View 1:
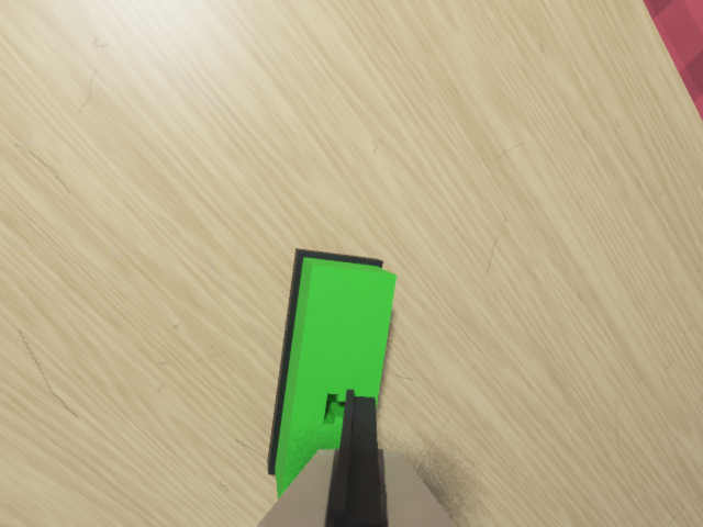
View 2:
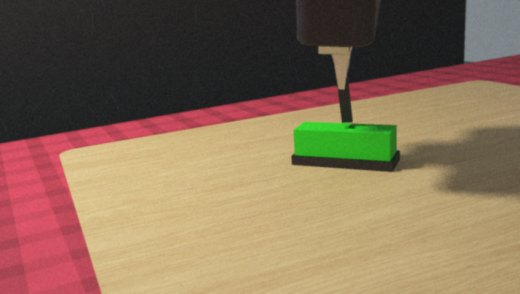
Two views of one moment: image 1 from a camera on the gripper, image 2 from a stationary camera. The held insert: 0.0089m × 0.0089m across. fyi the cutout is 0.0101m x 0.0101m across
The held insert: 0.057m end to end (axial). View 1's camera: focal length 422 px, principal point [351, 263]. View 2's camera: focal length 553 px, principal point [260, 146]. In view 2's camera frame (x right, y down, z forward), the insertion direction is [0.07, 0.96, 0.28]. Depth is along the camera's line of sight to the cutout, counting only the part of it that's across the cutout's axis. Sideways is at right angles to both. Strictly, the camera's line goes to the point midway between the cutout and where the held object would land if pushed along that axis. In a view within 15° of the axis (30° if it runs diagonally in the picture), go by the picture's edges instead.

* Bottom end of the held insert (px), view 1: [361, 402]
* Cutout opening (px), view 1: [340, 409]
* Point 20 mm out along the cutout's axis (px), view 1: [355, 442]
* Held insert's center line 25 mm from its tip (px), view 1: [359, 443]
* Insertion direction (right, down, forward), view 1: [-0.23, -0.12, 0.96]
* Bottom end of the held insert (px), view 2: [347, 120]
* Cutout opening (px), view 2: [351, 127]
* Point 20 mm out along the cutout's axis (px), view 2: [350, 103]
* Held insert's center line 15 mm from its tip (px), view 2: [345, 104]
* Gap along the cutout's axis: 4.4 mm
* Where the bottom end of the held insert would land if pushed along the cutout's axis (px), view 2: [347, 125]
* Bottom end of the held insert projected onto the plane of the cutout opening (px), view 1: [357, 396]
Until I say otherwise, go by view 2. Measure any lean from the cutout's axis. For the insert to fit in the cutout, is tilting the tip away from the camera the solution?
No
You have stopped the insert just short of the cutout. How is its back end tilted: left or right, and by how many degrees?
Left, 4°
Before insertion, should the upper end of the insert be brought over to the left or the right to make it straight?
right
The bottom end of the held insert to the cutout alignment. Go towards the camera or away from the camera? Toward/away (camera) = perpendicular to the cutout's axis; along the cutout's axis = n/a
Towards
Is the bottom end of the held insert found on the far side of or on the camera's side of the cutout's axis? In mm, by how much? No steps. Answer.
6.0 mm to the far side
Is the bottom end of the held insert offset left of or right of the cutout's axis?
Left
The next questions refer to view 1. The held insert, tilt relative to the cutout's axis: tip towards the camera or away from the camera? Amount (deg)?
9° away
